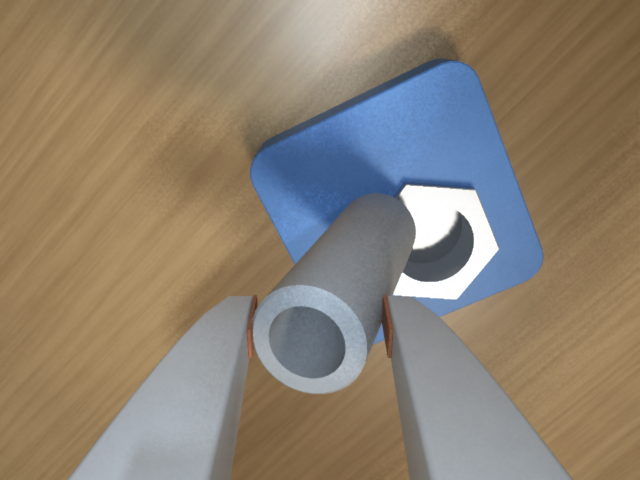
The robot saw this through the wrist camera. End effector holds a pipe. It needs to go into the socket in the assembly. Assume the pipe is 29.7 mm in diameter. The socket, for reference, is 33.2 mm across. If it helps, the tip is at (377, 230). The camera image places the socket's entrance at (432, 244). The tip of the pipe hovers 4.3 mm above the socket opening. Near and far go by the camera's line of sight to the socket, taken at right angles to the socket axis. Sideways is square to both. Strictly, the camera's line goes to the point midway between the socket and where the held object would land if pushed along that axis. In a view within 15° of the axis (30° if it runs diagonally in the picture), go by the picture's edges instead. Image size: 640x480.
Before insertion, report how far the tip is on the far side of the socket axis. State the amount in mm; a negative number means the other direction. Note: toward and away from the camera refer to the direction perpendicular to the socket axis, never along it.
-15.7
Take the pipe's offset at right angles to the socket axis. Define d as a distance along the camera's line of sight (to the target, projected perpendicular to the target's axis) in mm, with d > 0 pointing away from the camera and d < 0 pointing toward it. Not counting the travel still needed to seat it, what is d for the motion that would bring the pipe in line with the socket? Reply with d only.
15.7
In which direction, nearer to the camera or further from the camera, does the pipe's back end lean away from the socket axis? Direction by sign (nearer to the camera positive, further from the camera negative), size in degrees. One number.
+7.1
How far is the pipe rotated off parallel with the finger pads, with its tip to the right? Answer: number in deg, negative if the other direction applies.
+16.5
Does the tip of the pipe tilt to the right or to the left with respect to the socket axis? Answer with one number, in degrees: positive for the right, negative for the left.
+14.9
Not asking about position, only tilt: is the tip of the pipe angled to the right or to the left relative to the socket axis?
Right
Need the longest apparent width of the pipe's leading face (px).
77
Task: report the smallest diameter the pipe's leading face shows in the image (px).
72
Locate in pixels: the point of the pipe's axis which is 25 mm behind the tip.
(363, 252)
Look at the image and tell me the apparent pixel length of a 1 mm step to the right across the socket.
2.6
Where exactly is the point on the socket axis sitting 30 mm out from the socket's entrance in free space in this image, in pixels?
(448, 274)
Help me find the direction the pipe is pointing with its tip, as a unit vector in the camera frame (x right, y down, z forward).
[0.28, -0.32, 0.90]
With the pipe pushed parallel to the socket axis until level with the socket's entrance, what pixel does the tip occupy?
(376, 227)
